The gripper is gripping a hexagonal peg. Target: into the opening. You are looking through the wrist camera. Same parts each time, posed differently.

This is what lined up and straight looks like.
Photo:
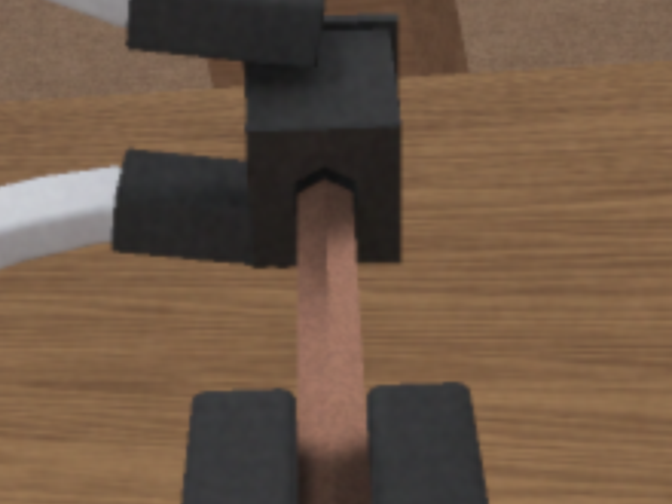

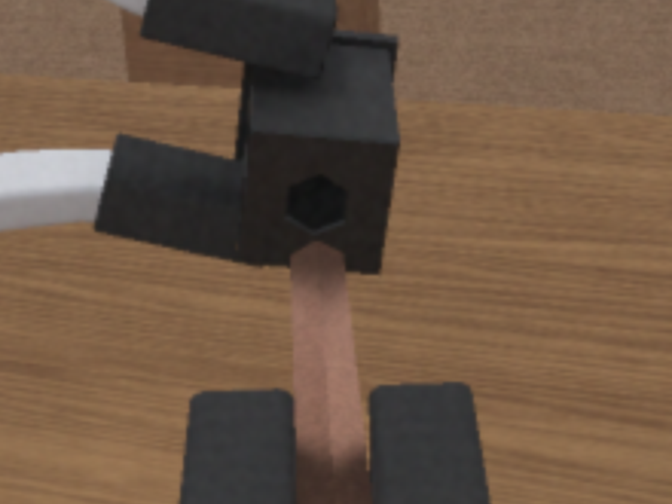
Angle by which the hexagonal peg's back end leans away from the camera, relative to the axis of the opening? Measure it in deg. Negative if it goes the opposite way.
-10
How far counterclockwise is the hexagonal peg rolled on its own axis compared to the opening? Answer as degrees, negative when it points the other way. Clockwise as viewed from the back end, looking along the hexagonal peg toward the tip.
8
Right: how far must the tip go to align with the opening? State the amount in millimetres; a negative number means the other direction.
0.1
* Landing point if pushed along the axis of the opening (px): [316, 233]

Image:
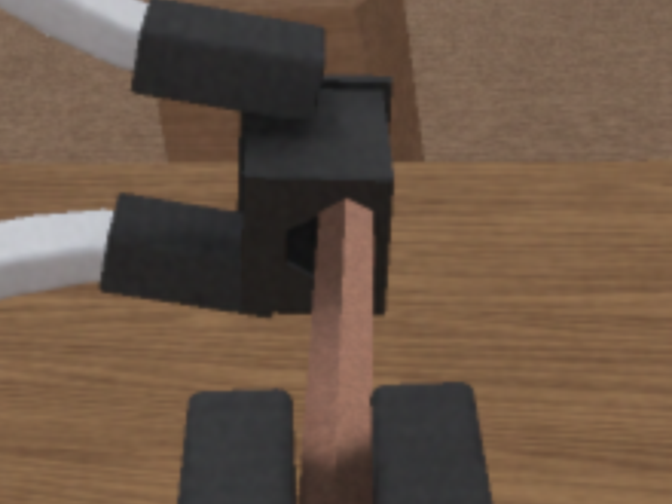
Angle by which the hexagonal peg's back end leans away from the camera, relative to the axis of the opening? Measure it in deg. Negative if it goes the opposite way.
0
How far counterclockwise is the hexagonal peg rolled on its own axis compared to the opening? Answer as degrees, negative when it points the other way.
4
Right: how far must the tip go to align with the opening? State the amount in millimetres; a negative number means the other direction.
-4.3
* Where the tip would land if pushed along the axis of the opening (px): [345, 207]

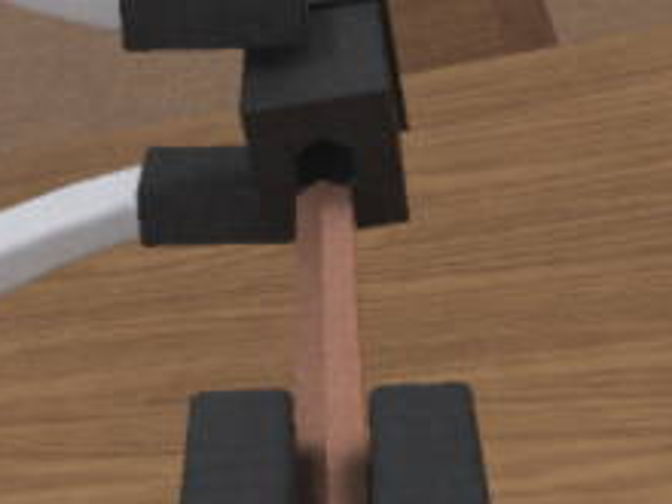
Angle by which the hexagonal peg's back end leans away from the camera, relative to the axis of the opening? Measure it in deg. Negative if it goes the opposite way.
0
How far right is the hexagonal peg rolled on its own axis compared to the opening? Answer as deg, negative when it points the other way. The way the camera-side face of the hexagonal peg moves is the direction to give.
0
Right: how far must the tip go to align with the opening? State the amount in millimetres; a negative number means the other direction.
0.1
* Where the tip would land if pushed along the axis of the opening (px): [325, 167]

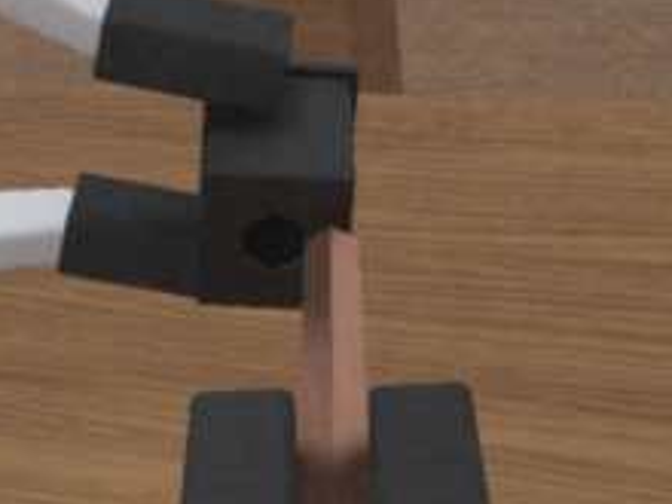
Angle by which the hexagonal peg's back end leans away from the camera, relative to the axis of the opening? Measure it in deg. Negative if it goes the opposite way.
-9
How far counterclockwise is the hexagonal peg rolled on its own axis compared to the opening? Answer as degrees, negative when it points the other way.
6
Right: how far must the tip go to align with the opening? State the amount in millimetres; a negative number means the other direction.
-7.8
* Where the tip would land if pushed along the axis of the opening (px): [331, 236]

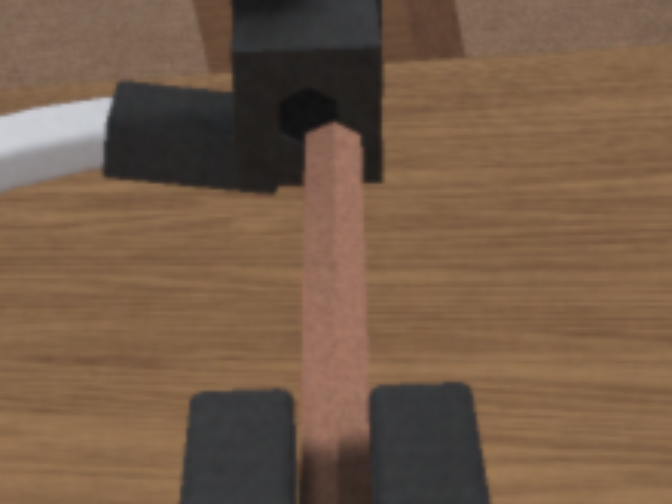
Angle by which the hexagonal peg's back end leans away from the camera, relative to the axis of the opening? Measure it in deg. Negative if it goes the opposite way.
11
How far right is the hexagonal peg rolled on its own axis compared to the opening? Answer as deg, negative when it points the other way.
3
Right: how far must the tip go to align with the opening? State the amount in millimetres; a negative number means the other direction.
-3.2
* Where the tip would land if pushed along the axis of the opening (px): [330, 99]

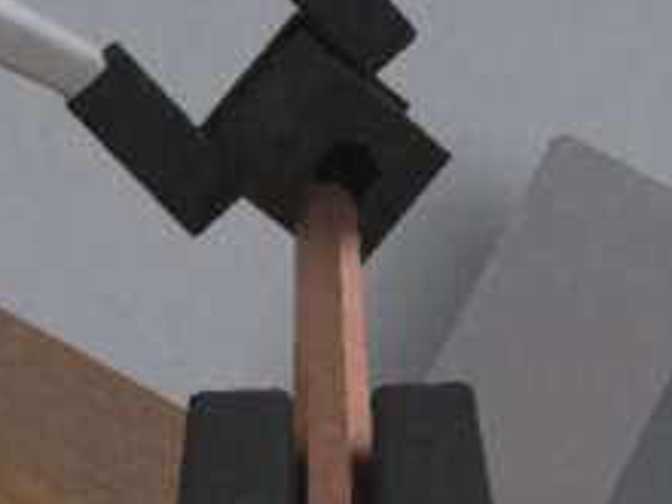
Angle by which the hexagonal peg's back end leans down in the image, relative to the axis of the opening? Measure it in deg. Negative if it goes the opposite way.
14
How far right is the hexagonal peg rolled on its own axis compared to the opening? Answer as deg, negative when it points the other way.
-20
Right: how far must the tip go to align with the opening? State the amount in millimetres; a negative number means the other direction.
3.2
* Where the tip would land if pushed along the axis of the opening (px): [323, 203]

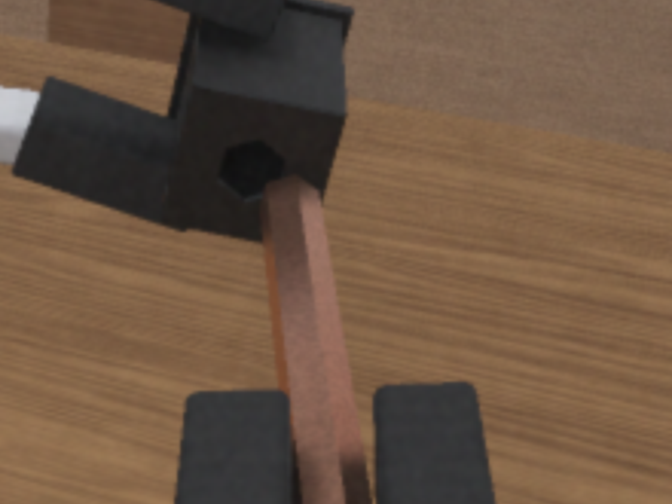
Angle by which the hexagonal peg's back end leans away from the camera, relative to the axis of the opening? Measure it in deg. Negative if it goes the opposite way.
1
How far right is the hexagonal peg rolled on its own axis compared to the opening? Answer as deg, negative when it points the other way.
-1
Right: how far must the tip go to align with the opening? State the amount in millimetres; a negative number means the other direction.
-5.0
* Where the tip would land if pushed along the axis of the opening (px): [289, 195]
